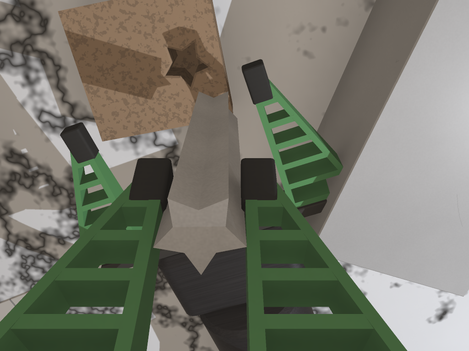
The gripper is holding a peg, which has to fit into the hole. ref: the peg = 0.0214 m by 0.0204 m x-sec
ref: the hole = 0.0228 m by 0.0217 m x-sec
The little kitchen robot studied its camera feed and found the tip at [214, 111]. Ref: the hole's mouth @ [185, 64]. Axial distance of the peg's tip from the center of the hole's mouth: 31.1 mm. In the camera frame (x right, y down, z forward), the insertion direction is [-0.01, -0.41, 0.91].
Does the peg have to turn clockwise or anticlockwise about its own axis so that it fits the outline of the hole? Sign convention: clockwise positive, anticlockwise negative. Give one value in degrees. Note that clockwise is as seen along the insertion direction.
-10.7
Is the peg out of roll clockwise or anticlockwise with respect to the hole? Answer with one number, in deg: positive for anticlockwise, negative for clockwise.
-10.7
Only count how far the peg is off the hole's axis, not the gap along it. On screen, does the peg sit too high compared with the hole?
No
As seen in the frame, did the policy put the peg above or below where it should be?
Below
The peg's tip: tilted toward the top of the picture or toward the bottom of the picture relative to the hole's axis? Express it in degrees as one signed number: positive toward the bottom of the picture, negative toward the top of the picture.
0.3
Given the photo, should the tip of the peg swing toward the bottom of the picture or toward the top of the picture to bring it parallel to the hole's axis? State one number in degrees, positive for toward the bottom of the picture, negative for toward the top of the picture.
-0.3
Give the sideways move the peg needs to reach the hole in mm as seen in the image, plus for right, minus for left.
-15.4 mm
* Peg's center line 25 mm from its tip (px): [212, 127]
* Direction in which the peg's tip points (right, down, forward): [-0.01, -0.41, 0.91]
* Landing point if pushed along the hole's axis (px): [215, 95]
